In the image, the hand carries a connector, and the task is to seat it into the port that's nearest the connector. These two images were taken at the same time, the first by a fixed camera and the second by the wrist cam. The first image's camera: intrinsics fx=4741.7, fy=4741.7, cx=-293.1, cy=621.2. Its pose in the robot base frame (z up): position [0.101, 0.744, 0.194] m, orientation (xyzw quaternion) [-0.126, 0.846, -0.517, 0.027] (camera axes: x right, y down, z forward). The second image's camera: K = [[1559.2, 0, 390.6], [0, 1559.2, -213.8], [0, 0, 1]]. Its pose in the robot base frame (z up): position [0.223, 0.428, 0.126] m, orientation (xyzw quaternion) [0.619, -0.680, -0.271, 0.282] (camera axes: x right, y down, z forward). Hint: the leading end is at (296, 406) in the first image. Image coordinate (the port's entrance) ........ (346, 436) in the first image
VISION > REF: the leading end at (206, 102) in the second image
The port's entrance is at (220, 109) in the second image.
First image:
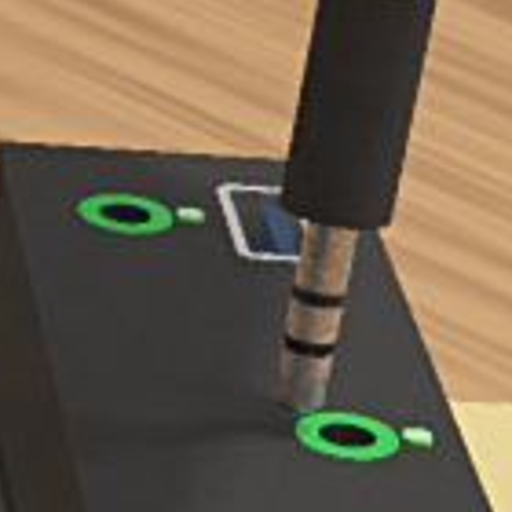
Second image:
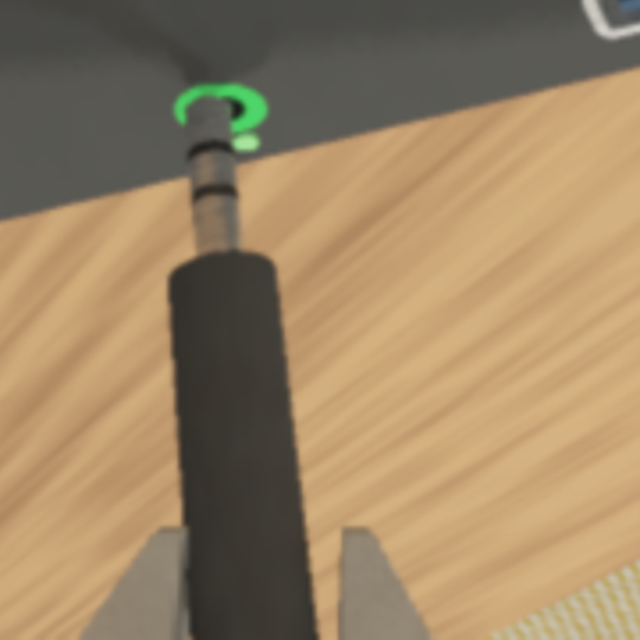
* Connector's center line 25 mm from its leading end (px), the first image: (366, 54)
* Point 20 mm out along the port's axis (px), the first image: (391, 165)
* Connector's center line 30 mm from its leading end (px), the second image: (243, 514)
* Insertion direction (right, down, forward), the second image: [-0.05, -0.72, 0.69]
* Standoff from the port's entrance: 1.7 mm
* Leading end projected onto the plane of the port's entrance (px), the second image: (207, 83)
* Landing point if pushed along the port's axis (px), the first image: (292, 429)
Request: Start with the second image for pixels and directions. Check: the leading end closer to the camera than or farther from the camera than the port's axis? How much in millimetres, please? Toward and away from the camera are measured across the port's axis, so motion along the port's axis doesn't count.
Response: Closer, 3.6 mm
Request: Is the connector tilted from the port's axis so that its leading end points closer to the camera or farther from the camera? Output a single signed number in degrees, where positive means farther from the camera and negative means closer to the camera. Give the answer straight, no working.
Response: -1
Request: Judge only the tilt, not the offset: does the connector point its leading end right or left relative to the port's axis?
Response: Left
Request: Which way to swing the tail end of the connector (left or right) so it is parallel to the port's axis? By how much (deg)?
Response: Left, 6°
